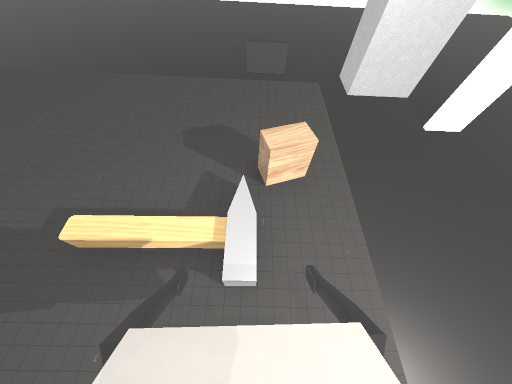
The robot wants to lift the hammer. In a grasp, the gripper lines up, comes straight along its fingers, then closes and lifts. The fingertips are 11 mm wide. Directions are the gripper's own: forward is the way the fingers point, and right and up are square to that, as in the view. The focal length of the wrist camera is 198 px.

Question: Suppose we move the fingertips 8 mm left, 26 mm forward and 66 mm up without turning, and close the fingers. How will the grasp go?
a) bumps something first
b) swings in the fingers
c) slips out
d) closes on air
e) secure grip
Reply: d
